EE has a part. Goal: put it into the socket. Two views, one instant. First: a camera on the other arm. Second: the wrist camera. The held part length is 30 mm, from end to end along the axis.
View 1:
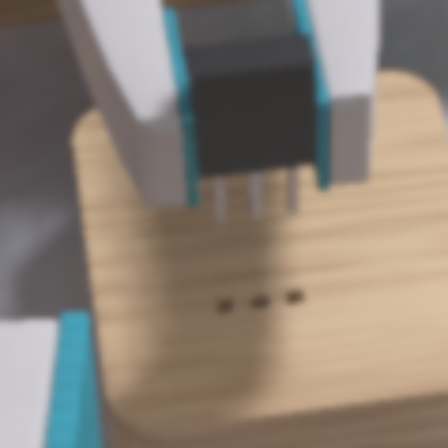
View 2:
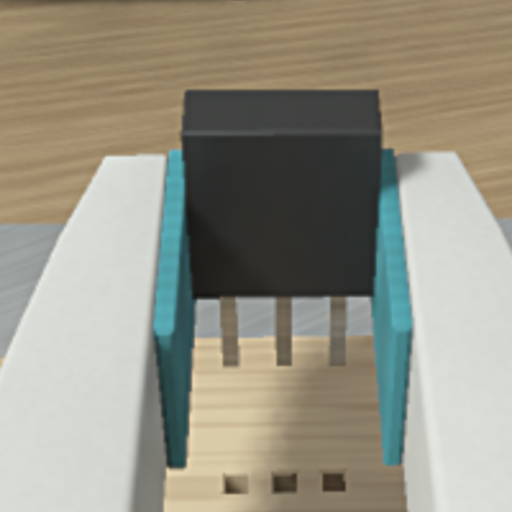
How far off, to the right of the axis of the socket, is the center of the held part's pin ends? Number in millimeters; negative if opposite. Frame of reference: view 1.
0.0
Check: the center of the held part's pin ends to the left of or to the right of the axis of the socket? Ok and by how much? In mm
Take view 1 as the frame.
0.0 mm
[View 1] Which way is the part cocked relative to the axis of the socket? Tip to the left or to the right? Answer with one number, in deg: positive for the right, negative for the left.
0.1
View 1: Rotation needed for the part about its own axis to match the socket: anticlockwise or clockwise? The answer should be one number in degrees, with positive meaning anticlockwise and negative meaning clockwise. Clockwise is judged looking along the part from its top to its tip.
0.0
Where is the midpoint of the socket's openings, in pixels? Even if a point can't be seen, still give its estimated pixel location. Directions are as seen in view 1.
[260, 300]
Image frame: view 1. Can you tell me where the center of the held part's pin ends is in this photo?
[256, 214]
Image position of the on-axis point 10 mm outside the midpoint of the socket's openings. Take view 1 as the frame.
[258, 255]
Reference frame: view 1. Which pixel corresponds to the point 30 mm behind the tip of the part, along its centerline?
[250, 54]
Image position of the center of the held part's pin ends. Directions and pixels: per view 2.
[283, 360]
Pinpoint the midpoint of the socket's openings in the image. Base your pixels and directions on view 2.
[285, 481]
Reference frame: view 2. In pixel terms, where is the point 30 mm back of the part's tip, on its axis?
[281, 110]
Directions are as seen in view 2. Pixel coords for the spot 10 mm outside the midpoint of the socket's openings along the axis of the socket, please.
[284, 419]
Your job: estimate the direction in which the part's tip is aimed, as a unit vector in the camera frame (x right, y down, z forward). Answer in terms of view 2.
[-0.02, 0.77, 0.64]
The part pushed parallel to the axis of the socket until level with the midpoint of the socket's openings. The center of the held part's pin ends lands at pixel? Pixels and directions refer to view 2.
[285, 481]
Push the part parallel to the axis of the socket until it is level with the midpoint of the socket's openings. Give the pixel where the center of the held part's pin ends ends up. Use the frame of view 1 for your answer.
[260, 301]
